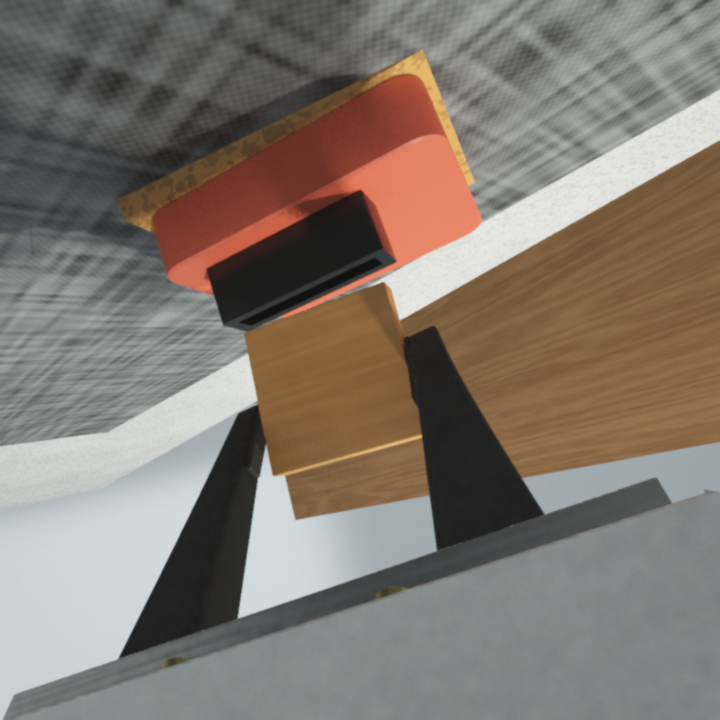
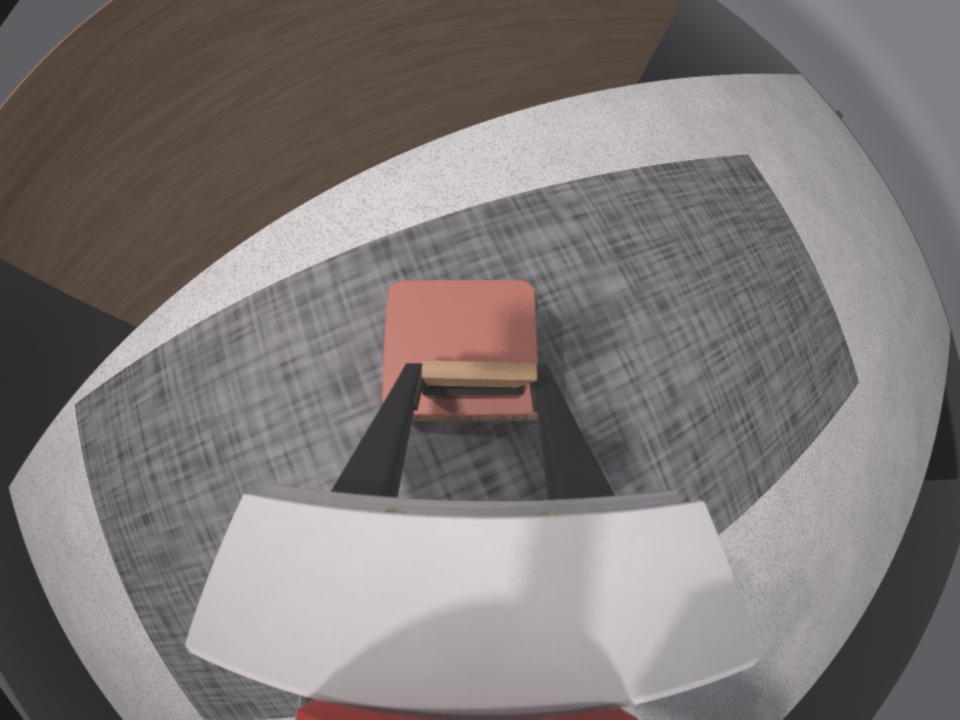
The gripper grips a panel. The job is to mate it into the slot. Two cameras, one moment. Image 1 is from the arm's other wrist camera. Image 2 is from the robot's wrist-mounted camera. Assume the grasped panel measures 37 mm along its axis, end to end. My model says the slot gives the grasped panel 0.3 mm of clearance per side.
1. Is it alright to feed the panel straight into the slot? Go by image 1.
Not yet. Tilt the panel's back end 5 degrees right and 2 degrees away from the camera, pivoting on its leading end. Then guide it straight in.
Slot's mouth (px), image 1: [309, 293]
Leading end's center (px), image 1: [315, 310]
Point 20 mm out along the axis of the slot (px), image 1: [334, 367]
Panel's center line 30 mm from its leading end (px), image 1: [343, 426]
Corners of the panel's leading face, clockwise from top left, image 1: [243, 332], [384, 280], [391, 287], [255, 336]
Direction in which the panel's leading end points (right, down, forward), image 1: [-0.24, -0.94, 0.24]
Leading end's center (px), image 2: [472, 379]
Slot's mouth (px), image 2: [473, 381]
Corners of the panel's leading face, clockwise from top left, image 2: [428, 371], [516, 374], [516, 387], [427, 385]
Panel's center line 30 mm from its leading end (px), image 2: [478, 372]
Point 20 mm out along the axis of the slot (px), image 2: [472, 374]
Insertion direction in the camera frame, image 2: [-0.05, 0.21, 0.98]
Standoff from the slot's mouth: 5 mm
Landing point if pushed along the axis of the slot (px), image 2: [472, 381]
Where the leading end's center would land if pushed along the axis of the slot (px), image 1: [310, 293]
